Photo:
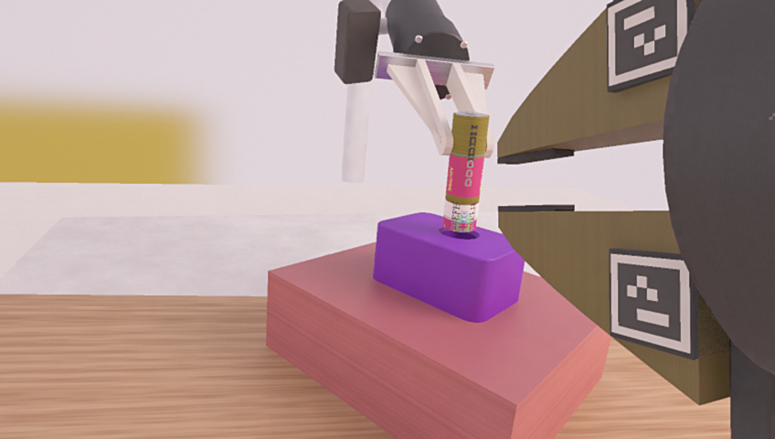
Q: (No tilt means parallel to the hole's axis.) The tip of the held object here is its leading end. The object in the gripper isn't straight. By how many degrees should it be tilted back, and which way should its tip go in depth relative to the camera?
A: 5°, tip toward the camera
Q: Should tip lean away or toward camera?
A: toward
